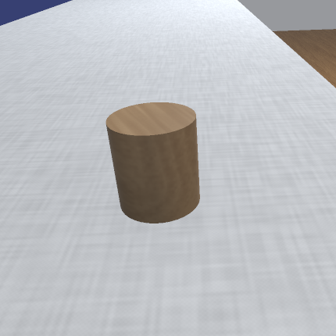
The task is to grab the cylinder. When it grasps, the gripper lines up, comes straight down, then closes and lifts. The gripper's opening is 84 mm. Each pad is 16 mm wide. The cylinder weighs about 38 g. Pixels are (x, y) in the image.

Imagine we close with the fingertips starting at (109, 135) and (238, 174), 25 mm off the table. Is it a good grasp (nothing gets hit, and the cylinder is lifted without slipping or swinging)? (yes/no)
yes
